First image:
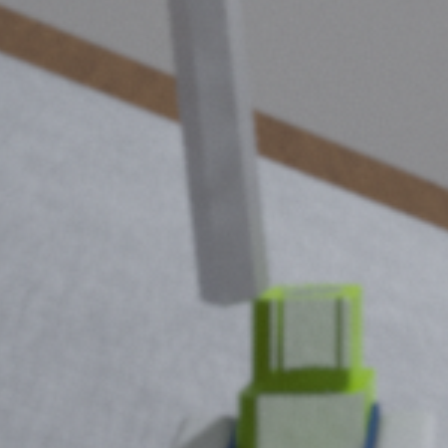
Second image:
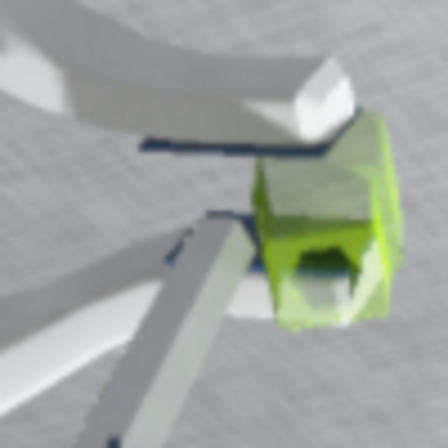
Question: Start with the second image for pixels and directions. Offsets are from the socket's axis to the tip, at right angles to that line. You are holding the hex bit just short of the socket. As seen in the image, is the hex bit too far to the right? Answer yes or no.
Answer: No

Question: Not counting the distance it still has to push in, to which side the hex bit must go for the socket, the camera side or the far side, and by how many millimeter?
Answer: To the far side, 3 mm.

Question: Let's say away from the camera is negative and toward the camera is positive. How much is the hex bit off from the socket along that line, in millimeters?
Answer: +3 mm

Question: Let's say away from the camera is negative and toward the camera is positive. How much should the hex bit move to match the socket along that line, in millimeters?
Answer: -3 mm

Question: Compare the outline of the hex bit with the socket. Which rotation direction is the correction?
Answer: Counterclockwise

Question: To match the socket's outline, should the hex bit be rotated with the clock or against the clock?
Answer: against

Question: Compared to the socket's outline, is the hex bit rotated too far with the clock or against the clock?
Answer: with

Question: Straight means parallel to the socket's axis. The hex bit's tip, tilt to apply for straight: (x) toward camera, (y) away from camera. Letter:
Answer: x

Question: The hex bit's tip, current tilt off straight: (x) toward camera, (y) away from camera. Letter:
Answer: y

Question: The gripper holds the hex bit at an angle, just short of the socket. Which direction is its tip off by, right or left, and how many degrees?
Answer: Right, 10 degrees

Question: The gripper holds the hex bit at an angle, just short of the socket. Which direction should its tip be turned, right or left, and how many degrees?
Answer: Left, 10 degrees

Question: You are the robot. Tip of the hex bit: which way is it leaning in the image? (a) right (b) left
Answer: a
